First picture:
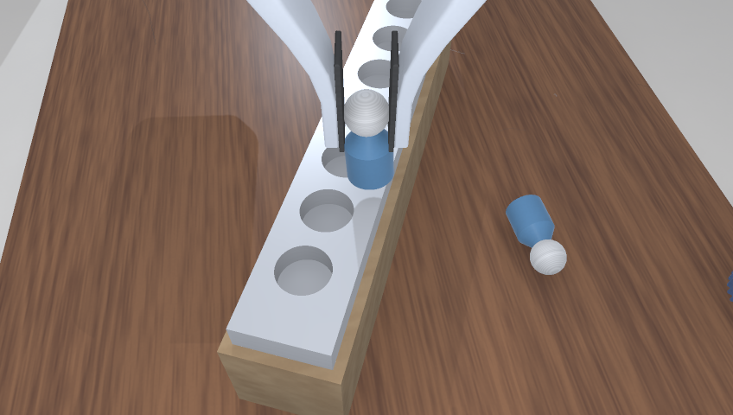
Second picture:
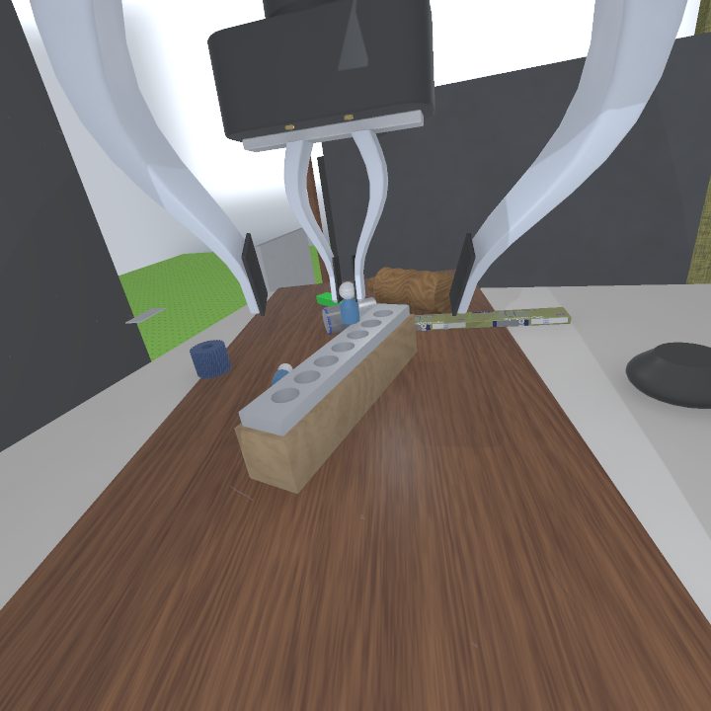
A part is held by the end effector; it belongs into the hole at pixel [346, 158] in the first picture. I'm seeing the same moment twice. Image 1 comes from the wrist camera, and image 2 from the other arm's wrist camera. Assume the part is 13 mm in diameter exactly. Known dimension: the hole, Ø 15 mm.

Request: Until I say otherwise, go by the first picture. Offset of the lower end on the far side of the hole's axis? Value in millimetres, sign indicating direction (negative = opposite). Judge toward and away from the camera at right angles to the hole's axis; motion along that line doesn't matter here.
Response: -11
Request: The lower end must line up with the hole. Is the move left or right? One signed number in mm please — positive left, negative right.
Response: 7
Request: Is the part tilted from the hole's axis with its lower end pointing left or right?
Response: Right
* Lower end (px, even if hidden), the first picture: (370, 173)
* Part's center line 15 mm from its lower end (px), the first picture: (367, 133)
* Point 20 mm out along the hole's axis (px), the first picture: (344, 107)
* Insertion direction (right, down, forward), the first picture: [0.00, 0.61, 0.79]
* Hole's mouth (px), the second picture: (357, 334)
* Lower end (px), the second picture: (350, 321)
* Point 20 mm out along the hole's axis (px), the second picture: (353, 306)
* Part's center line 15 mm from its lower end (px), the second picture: (348, 300)
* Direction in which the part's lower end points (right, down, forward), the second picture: [0.08, 0.88, 0.47]
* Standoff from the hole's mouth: 6 mm
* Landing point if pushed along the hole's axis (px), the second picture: (351, 328)
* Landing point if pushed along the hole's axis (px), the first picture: (370, 186)
